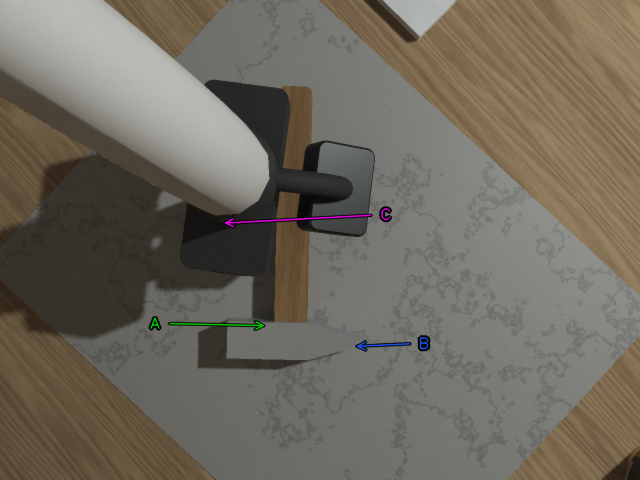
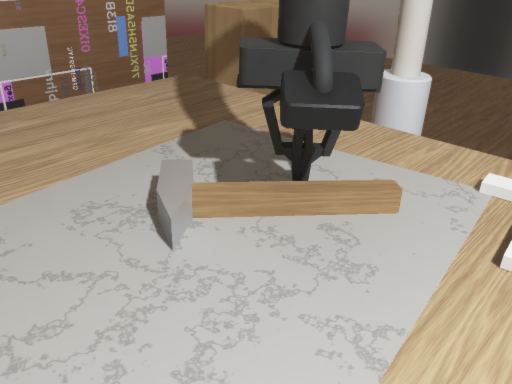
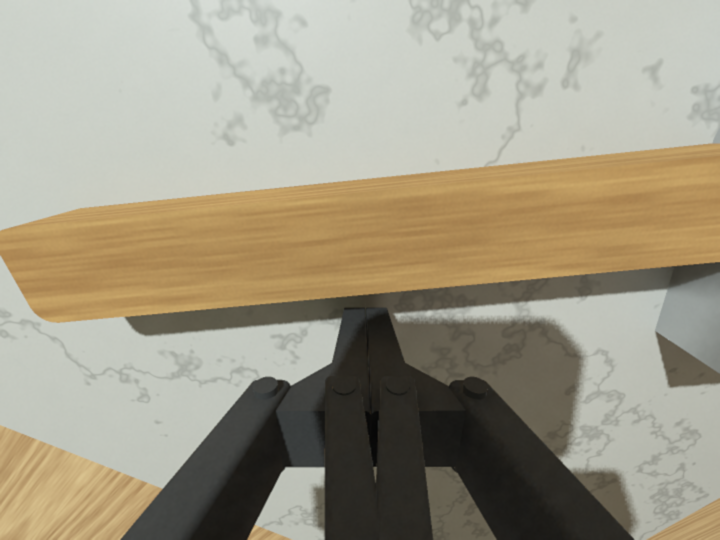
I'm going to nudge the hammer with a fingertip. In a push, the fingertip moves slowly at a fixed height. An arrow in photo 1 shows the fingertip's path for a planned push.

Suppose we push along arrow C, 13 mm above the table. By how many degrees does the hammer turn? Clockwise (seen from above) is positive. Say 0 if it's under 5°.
-43
